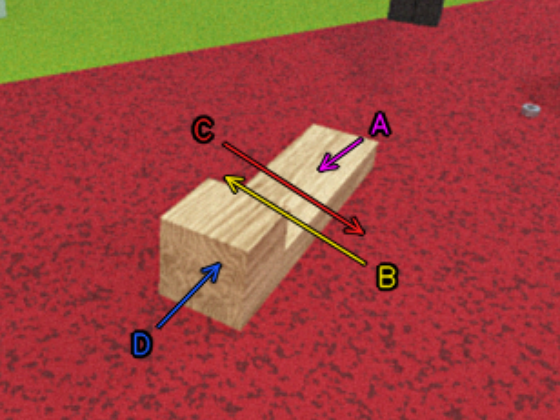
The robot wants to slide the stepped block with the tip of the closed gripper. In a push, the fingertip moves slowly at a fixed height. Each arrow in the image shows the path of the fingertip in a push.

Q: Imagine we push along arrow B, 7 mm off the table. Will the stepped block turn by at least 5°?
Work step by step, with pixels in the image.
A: The push goes from [364, 263] to [226, 177].
In the image, it goes mostly left.
The center of mass is at [271, 212]. Projected to the push's height, it's at [270, 223].
The push's line passes above the center of mass.
Pushing left, above the center of mass, turns it counterclockwise.
Answer: Yes.
